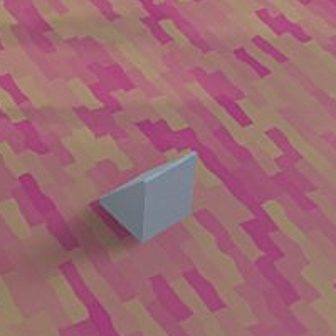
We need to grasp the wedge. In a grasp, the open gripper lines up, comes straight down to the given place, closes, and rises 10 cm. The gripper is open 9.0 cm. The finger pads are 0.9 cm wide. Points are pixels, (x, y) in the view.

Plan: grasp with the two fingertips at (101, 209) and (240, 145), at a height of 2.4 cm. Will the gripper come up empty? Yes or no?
No
